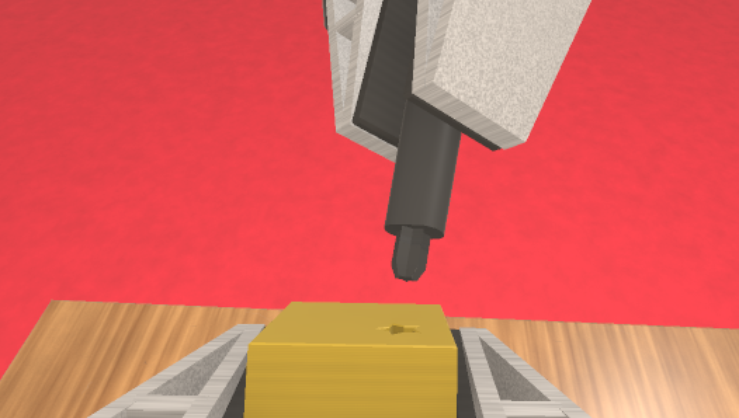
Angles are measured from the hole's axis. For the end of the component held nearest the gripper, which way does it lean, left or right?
right
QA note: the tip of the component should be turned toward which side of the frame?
Right
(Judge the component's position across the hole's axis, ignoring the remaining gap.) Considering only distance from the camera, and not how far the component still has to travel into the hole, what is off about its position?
It is too close to the camera
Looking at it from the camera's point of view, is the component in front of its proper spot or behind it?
front
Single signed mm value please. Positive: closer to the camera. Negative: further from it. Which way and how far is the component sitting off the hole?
2.4
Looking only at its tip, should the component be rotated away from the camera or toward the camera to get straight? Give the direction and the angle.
Away from the camera, 22°
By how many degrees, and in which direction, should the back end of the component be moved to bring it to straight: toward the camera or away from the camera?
22°, toward the camera
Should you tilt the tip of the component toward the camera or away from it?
away
